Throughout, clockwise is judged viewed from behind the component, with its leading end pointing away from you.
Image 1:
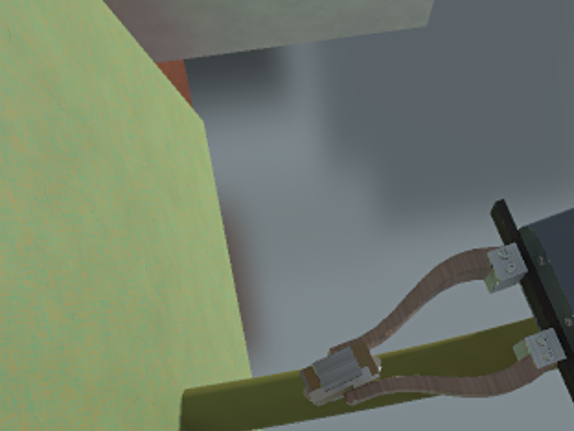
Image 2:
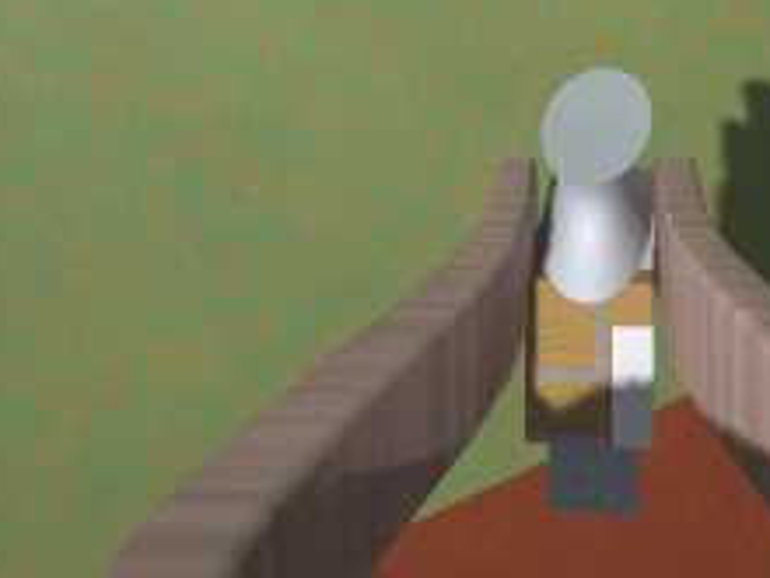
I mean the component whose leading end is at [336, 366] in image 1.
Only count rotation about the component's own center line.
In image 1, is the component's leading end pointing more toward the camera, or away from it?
Toward
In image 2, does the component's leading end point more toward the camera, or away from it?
Away
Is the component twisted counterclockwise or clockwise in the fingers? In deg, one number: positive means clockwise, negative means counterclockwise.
4
